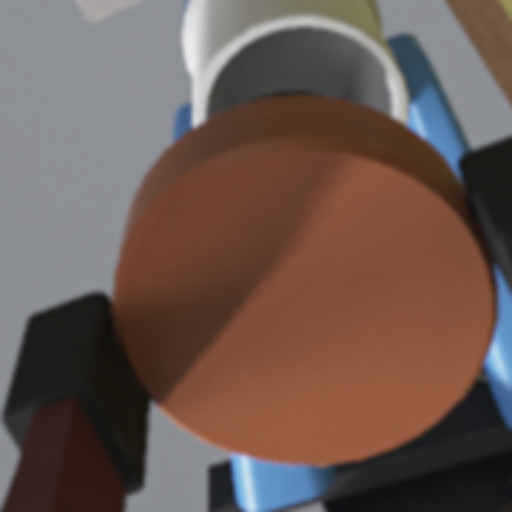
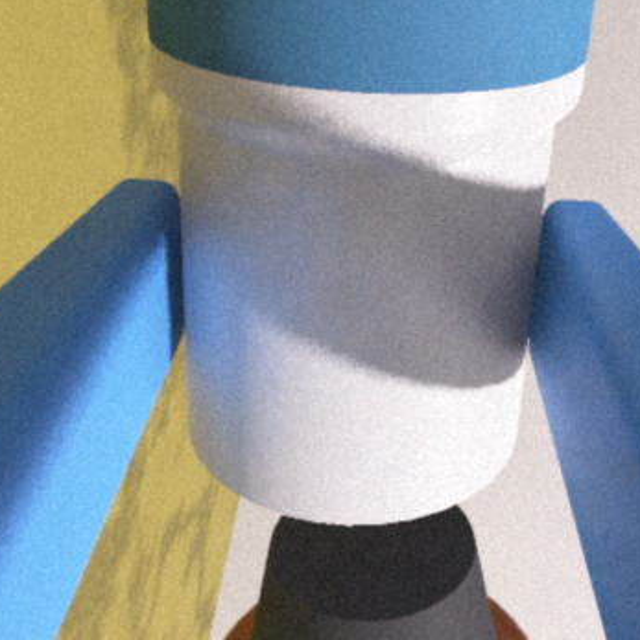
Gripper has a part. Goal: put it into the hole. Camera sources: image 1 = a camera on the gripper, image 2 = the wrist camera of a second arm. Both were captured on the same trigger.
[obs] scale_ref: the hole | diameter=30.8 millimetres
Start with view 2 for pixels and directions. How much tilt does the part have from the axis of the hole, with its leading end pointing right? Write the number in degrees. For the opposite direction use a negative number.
-3
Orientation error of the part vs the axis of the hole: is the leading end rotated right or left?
left
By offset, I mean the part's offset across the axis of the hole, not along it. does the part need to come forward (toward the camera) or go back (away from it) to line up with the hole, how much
forward, 1.4 mm
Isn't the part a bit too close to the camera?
No
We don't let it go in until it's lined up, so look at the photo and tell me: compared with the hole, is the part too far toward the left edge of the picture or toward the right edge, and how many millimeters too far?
Toward the right edge, 2.7 mm
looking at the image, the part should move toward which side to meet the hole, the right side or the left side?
the left side
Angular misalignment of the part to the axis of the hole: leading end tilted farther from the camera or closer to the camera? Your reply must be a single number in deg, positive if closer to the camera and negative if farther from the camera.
0
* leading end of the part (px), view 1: (292, 167)
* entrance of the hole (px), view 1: (301, 117)
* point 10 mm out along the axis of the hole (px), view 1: (308, 145)
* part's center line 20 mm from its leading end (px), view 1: (298, 244)
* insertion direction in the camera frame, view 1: [-0.01, -0.31, 0.95]
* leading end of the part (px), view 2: (372, 540)
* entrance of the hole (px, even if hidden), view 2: (354, 414)
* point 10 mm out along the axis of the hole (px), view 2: (351, 490)
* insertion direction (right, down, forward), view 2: [0.06, -0.93, -0.37]
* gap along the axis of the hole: 18.2 mm
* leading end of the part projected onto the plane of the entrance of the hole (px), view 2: (380, 408)
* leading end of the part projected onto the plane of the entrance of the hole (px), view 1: (282, 115)
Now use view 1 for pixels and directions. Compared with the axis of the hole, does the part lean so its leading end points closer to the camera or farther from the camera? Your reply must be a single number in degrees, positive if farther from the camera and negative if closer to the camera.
-1
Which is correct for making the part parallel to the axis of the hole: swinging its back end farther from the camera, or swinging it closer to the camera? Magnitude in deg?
1° closer
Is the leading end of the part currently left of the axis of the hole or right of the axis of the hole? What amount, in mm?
2.9 mm left
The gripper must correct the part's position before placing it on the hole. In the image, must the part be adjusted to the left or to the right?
To the right
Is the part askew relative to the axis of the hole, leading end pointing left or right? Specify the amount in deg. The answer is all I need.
3° right
